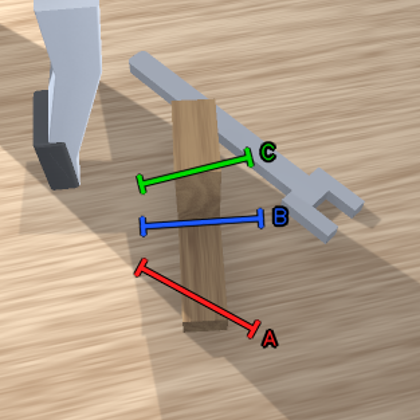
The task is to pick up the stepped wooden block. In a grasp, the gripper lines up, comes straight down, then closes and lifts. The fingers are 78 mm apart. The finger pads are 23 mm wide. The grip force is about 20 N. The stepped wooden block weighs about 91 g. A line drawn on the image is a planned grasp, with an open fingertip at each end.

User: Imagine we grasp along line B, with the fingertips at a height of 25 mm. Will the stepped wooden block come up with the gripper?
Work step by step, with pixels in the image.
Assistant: Open fingertips: [142, 226] and [260, 218]
Way in: clear.
The fingers overlap it by 44 mm from their tips.
Width at the pads: 28 mm
Once gripped, the pads press on it head-on.
Weight: about 91 g
Center of mass: [197, 194], 12 mm horizontally from the middle of where it's gripped
The pads can hold that.
Answer: Yes.
